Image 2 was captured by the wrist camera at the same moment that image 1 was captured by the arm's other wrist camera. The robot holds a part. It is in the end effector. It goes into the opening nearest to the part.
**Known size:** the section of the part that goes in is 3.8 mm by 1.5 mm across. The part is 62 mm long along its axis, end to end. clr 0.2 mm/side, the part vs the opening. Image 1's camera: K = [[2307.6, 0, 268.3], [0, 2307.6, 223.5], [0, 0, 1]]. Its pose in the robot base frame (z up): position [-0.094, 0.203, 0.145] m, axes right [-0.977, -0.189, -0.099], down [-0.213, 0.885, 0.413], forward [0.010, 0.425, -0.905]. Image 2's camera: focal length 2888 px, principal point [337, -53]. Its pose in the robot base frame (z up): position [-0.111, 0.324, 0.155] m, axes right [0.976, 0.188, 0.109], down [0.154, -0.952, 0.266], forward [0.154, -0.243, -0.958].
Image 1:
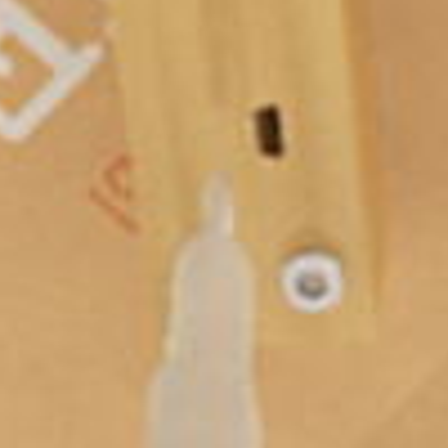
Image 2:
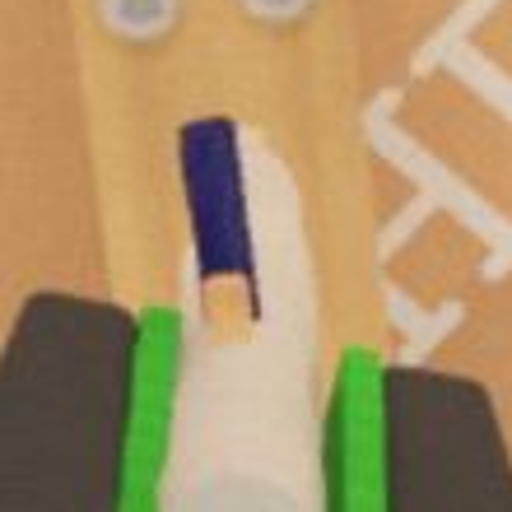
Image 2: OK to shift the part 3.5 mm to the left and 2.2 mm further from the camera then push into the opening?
No. Tilt the part's rear end 4° to the right and 6° further from the camera, pivoting on its tip. Then make that move, and guide it straight in.
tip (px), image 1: [219, 194]
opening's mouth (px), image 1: [269, 132]
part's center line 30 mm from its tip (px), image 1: [204, 437]
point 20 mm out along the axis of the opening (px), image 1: [238, 250]
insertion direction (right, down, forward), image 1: [0.10, -0.41, 0.91]
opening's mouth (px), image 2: [198, 175]
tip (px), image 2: [255, 155]
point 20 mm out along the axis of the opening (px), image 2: [221, 303]
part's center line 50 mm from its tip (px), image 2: [245, 467]
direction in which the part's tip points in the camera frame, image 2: [-0.02, -0.19, 0.98]
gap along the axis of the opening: 4.9 mm
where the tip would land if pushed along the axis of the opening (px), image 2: [248, 128]
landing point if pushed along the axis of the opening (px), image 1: [227, 167]
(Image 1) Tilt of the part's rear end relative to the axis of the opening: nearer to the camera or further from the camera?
further
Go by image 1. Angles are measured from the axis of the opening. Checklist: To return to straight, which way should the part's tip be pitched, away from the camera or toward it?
The tip should be pitched 3° away from the camera.
